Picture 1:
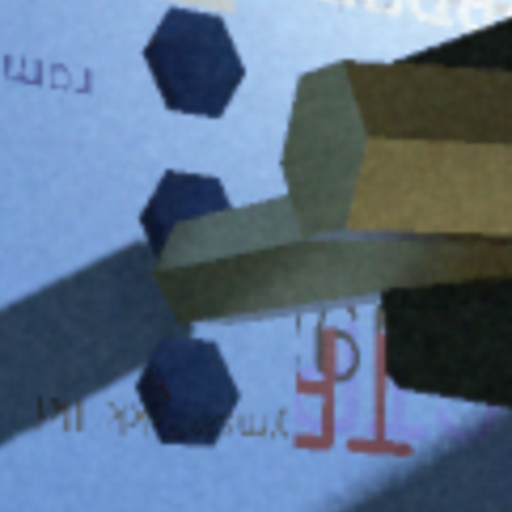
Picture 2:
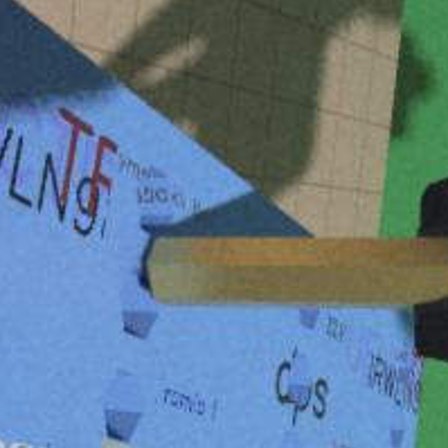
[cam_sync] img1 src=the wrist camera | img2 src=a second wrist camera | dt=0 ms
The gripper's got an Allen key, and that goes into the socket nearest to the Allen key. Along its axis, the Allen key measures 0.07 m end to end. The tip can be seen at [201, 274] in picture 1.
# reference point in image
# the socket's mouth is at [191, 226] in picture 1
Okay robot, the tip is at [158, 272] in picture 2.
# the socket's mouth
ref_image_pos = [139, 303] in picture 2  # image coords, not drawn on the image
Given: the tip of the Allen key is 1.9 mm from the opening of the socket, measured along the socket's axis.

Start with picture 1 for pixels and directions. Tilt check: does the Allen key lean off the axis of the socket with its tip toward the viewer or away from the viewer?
Away

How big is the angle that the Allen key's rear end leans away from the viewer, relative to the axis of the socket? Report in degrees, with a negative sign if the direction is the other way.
-8.4

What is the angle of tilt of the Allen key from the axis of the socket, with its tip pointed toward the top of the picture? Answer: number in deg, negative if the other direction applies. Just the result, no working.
0.8

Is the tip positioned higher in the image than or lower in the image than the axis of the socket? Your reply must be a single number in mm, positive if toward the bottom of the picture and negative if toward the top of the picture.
3.8

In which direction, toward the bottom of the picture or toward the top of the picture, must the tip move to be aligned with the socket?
Up

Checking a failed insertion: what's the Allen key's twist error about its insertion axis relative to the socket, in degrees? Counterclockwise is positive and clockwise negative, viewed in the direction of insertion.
4.2°

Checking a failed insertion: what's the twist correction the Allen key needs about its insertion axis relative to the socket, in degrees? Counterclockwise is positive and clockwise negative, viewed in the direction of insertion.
-4.2°

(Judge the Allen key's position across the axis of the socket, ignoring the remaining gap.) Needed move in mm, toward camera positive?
-1.4 mm

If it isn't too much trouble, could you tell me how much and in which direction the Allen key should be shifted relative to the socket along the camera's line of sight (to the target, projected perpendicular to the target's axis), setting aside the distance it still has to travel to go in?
1.4 mm away from the camera
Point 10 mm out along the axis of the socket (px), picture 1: [262, 206]
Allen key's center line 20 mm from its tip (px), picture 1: [319, 251]
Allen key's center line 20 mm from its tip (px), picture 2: [314, 273]
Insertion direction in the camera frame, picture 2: [-0.94, -0.06, 0.34]
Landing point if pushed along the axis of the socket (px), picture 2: [145, 271]
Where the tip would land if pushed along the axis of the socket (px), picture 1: [189, 277]

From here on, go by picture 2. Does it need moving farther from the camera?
No.

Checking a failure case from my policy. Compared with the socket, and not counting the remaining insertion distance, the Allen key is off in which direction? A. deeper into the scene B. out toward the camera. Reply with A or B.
A

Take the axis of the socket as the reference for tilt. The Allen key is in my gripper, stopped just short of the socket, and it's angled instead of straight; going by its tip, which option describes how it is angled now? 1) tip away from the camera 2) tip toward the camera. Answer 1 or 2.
2

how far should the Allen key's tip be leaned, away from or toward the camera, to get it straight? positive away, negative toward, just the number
+8.3°
